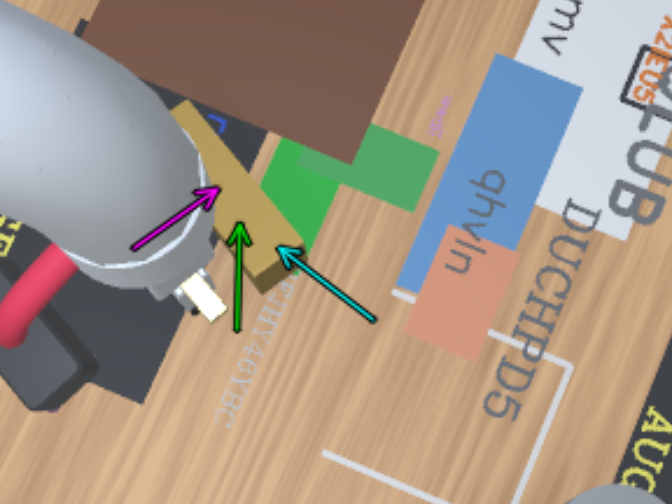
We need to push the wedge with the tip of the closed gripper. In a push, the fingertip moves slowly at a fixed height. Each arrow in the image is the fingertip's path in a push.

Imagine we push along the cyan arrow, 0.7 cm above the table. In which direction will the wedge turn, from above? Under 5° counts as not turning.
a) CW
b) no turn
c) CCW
b
